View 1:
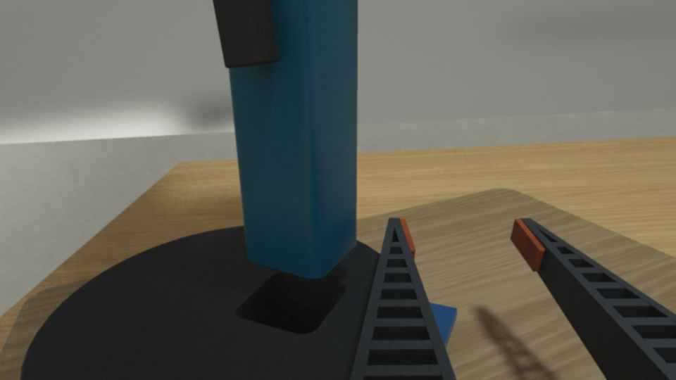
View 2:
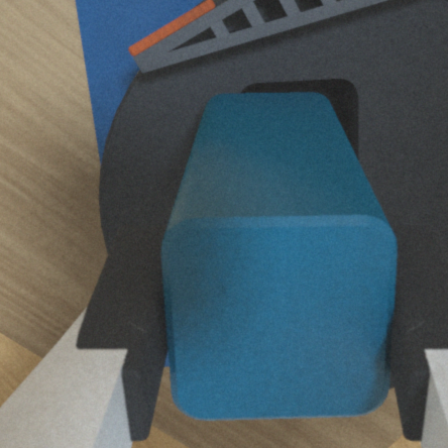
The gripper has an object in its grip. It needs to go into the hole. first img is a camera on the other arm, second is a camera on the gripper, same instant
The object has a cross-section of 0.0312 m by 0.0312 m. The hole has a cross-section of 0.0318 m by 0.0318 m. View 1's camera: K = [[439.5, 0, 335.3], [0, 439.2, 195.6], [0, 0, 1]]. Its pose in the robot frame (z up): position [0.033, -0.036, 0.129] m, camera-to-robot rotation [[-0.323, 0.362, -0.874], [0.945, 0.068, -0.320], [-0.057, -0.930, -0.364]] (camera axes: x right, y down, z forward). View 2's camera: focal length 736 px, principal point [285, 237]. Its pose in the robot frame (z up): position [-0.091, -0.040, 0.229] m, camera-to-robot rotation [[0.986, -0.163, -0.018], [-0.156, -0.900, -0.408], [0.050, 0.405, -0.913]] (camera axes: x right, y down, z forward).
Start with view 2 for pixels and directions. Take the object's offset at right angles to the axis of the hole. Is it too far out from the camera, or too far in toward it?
Too far in toward the camera, 2 mm.
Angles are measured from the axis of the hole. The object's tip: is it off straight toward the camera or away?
Away, by 2.6°.
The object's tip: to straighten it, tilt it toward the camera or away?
Toward, by 2.6°.
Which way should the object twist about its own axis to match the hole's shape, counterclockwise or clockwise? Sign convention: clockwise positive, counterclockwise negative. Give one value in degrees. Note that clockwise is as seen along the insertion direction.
-2.4
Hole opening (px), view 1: [292, 299]
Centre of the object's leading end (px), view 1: [303, 252]
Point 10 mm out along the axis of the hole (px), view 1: [290, 275]
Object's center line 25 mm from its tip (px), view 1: [300, 187]
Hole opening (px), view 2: [299, 139]
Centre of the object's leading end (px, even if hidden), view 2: [269, 154]
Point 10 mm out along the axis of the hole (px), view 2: [302, 150]
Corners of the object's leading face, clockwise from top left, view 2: [208, 97], [327, 95], [326, 208], [213, 210]
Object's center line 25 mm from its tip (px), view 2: [271, 184]
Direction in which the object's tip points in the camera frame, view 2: [-0.04, -0.36, 0.93]
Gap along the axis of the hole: 15 mm
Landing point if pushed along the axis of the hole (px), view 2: [267, 137]
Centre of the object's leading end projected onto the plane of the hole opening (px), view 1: [306, 287]
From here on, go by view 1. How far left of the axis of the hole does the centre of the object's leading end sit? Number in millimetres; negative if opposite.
-6
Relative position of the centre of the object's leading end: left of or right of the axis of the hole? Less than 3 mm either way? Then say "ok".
Right
